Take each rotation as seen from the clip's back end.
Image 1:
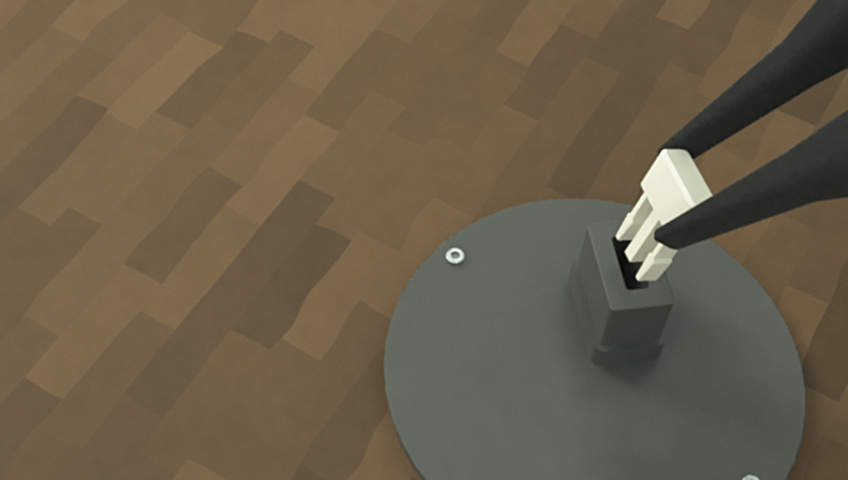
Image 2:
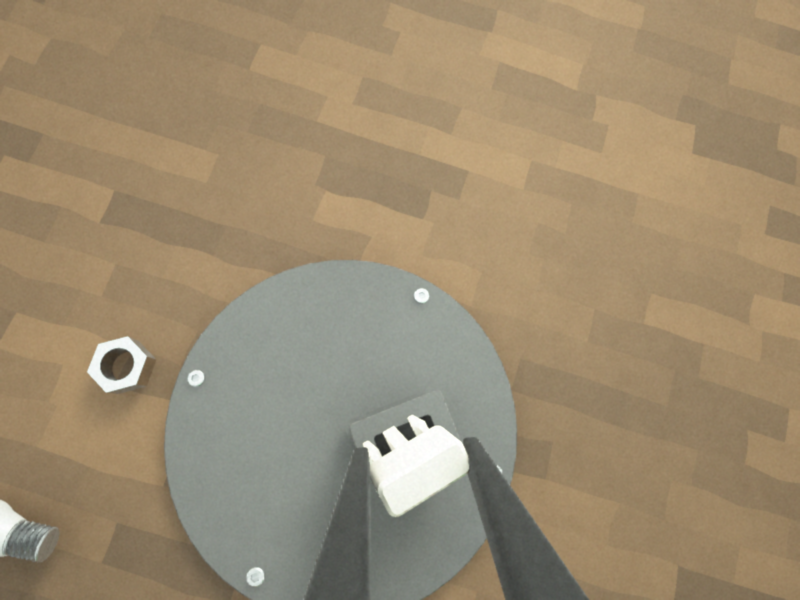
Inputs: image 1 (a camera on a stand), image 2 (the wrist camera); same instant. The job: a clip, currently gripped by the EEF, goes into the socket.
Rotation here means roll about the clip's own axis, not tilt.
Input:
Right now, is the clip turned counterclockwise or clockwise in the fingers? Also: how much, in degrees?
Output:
counterclockwise, 22 deg
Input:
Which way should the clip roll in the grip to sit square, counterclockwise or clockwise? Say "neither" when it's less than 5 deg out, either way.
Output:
clockwise
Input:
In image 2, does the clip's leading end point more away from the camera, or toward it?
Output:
away
